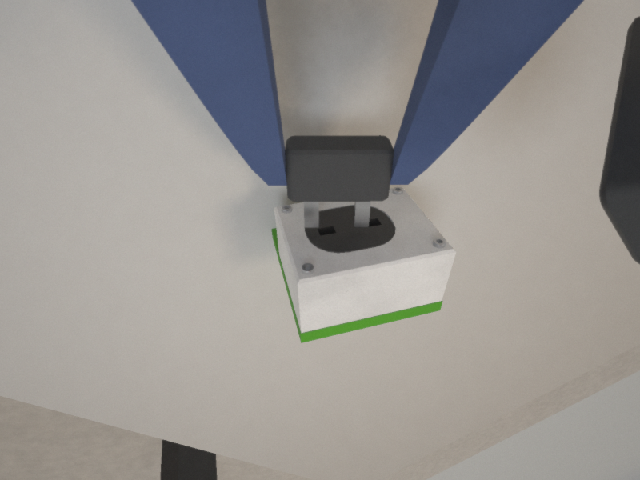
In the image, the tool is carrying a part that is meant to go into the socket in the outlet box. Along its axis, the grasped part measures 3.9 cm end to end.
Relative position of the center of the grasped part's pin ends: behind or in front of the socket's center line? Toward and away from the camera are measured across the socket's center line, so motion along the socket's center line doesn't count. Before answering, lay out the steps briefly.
Leading end at [336, 225], socket at [349, 226]
Gap along the axis ≈ 3.7 mm
Pushed straight in, it lands at [336, 232]
Its miss has a component of 5.9 px toward the viewer
Scale that way ≈ 1.36 px/mm
Offset = 5.9 / 1.36 = 4.3 mm
Answer: In front
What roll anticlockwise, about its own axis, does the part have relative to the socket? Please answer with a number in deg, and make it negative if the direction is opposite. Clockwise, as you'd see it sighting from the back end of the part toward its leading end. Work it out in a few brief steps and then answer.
Across its leading end, its midline runs from [304, 225] to [367, 225]
Matched to the socket, that would run from [305, 230] to [366, 221]
So it's rolled about 14° clockwise
Answer: -14
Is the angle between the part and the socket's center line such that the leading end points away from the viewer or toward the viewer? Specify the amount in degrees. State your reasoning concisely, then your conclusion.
Leading end at [336, 225]
30 mm back along its center line: [338, 163]
If it were straight, that would be at [337, 165]
The difference has a component of 1.9 px away from the viewer
At about 1.23 px/mm, that's 1.9 / 1.23 = 1.5 mm
Its back end leans asin(1.5 / 30) = 3° that way, so its leading end points toward the viewer
Answer: 3 deg toward
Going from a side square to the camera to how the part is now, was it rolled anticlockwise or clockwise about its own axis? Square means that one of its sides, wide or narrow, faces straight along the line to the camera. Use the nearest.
Anticlockwise
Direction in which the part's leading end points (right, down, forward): [0.00, 0.80, 0.60]
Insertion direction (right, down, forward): [0.01, 0.77, 0.64]
